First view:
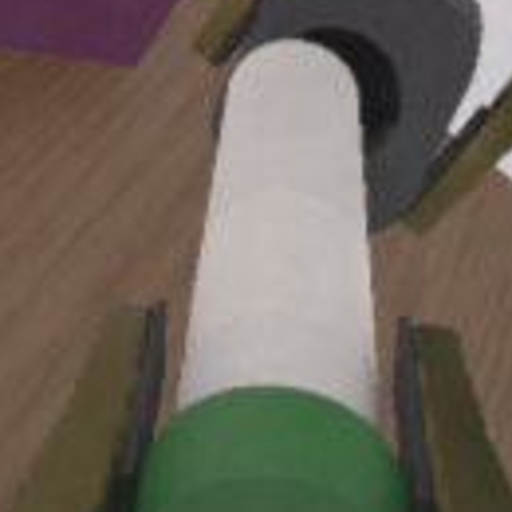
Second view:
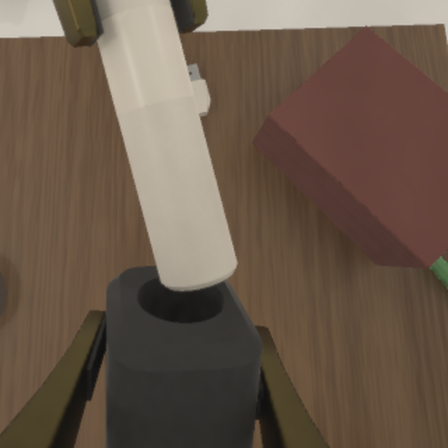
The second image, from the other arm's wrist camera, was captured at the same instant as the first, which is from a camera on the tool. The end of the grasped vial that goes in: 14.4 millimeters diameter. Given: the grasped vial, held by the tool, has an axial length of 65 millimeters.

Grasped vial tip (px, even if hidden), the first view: (292, 96)
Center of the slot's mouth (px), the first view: (331, 96)
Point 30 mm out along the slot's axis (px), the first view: (284, 147)
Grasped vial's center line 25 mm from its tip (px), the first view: (286, 219)
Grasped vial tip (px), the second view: (199, 275)
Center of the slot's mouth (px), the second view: (180, 296)
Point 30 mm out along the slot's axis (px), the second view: (188, 133)
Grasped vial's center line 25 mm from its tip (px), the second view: (165, 144)
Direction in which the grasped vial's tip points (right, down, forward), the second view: [0.25, 0.97, 0.02]
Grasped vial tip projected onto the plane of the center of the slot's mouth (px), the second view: (198, 292)
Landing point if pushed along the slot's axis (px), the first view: (297, 91)

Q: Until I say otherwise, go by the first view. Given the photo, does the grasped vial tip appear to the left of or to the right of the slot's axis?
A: Left

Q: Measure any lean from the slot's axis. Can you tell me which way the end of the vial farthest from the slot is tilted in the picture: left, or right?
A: Right

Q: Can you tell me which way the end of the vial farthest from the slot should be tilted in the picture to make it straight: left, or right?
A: Left

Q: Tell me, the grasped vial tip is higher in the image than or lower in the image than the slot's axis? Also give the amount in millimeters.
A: 0.4 mm higher

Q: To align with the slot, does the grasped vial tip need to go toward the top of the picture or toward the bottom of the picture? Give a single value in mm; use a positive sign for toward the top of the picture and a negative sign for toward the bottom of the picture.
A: -0.4

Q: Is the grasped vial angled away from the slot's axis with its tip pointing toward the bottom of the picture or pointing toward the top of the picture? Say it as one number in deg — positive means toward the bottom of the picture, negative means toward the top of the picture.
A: -18

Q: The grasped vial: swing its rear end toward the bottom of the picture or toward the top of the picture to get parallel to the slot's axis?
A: Up
